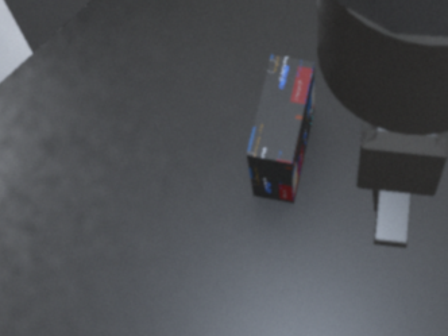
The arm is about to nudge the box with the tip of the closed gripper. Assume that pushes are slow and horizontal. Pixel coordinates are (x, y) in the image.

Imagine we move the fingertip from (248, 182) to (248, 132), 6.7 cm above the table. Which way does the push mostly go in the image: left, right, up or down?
up

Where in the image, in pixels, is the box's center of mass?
(282, 131)

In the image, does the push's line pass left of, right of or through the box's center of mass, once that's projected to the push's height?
Left of it

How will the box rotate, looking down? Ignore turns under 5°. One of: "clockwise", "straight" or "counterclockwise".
clockwise
